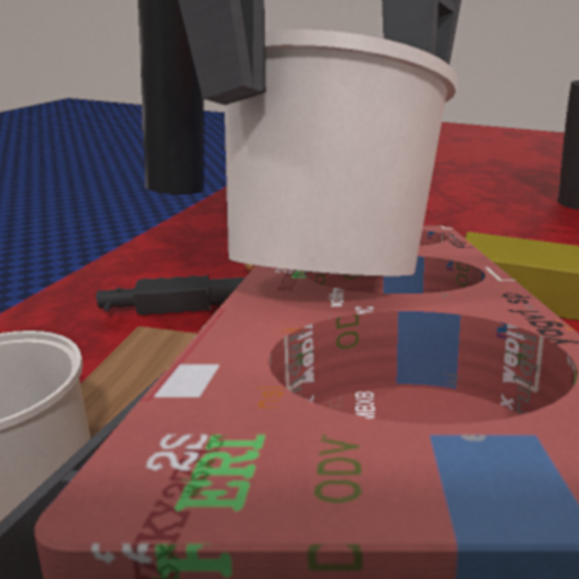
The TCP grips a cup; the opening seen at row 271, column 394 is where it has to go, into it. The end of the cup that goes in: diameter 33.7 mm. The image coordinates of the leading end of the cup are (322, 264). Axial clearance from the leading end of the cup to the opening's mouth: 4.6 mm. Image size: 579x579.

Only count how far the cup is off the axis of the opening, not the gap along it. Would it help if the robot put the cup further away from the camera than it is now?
Yes
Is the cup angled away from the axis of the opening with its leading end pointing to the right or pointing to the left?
left
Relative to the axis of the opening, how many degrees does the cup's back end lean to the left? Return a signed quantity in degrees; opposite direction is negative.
-5
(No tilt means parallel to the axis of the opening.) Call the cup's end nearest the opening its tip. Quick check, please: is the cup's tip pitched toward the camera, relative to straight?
Yes
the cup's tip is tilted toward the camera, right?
yes
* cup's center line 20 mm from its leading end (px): (331, 152)
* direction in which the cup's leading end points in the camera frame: [-0.09, 0.98, 0.16]
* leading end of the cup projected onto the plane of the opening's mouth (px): (323, 289)
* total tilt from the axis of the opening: 10°
